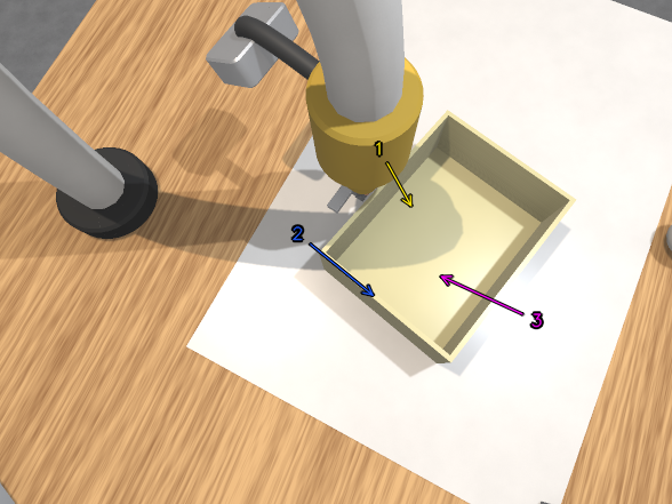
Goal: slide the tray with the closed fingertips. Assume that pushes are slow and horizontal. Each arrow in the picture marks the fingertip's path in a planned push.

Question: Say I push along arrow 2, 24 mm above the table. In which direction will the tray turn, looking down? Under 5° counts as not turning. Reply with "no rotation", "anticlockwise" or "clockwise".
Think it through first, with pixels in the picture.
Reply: The push goes from (310, 244) to (372, 294).
In the picture, it goes mostly right.
The center of mass is at (440, 239).
The push's line passes below the center of mass.
Pushing right, below the center of mass, turns it counterclockwise.
Answer: anticlockwise
